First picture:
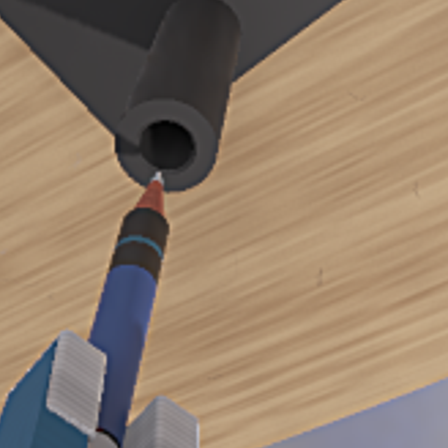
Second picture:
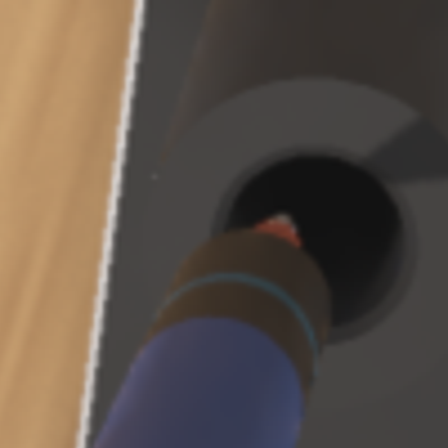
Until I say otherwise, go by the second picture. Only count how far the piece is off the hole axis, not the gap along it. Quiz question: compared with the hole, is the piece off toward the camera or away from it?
Toward it

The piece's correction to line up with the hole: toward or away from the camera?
Away

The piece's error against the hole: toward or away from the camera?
Toward

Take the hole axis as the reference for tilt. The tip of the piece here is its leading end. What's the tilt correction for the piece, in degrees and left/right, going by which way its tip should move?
3° left

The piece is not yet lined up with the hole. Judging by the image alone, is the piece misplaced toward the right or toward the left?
Toward the left

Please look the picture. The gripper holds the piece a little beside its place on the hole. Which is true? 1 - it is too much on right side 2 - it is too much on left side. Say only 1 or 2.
2

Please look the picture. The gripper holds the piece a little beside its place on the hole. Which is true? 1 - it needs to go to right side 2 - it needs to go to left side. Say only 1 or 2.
1

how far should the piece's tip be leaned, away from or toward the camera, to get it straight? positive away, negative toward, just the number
-2°

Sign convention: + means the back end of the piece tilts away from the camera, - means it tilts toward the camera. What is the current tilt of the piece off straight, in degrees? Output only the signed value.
-2

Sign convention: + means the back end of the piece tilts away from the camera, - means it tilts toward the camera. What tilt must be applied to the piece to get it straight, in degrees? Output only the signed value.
+2
